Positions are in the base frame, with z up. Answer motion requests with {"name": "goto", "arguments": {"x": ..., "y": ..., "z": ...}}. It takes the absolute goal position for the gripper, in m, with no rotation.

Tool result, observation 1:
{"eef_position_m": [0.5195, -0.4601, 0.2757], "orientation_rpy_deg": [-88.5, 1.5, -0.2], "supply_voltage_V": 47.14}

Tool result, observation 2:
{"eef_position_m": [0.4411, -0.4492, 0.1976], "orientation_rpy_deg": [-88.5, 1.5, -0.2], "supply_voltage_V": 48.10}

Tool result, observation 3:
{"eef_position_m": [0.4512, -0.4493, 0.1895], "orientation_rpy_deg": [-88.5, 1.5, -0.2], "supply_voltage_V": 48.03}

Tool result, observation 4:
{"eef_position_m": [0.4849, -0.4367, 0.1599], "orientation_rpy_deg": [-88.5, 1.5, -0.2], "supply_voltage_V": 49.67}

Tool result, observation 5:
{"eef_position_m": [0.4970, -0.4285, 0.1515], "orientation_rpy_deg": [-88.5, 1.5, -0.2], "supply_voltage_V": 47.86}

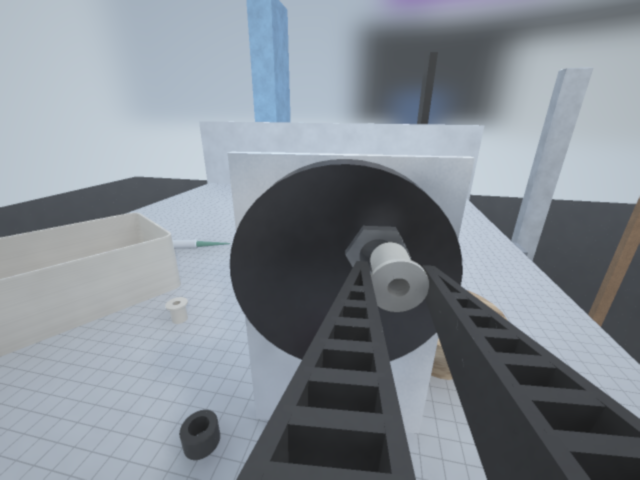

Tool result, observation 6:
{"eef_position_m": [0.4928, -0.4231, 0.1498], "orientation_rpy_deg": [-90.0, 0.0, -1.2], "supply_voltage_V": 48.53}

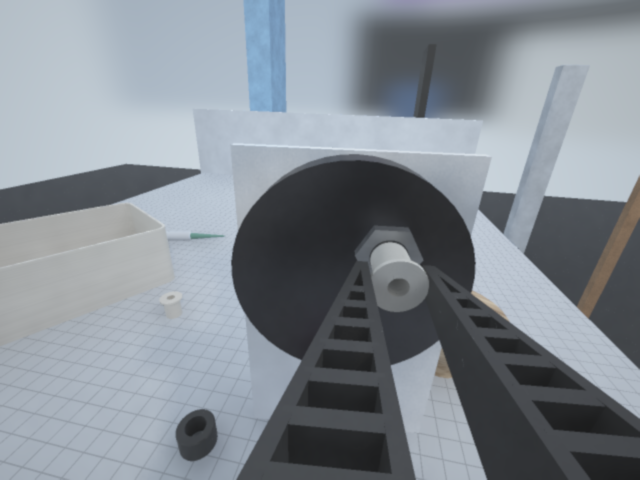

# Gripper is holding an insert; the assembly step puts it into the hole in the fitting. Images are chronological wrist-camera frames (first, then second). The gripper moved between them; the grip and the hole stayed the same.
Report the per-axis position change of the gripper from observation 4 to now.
[0.0079, 0.0136, -0.0101]
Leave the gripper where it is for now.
{"name": "goto", "arguments": {"x": 0.4928, "y": -0.4231, "z": 0.1498}}
